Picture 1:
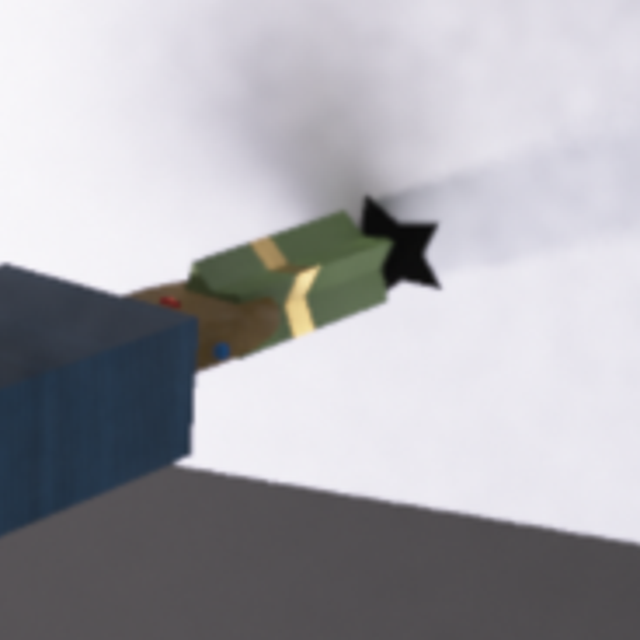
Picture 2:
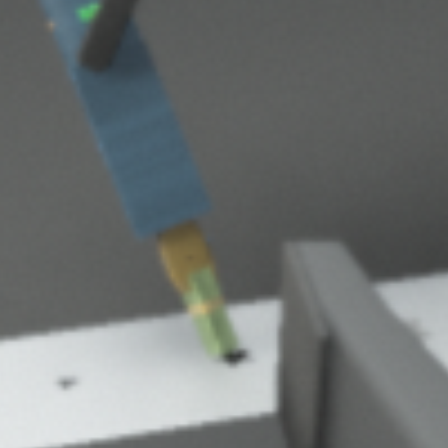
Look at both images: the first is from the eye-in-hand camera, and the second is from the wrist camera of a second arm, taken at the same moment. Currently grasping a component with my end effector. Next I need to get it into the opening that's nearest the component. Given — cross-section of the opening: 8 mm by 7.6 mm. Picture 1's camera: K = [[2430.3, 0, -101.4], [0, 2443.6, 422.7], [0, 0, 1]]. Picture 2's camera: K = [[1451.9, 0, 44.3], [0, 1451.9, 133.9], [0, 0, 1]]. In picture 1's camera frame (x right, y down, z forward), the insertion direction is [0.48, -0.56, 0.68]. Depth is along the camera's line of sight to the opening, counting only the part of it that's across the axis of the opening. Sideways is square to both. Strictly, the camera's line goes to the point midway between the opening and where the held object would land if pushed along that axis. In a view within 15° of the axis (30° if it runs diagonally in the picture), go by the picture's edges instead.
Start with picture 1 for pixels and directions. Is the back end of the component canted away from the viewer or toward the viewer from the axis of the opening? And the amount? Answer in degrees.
Toward, 7 deg

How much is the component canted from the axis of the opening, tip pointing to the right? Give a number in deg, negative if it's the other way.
21

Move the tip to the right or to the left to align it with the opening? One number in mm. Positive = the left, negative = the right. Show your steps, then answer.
Tip at (356,261), opening at (389,250)
Gap along the axis ≈ 1.6 mm
Pushed straight in, it lands at (365,248)
Its miss has a component of 21.3 px to the left
Scale that way ≈ 16.13 px/mm
Offset = 21.3 / 16.13 = 1.3 mm
=> -1.3
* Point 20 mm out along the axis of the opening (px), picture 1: (270,432)
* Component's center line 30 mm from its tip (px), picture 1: (35,379)
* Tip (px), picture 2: (225,350)
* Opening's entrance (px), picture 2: (234,357)
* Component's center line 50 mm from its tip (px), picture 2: (121,92)
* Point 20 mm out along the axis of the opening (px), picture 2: (227,254)
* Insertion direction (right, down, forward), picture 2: [0.10, 0.95, 0.30]
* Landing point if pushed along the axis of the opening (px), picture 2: (226,358)
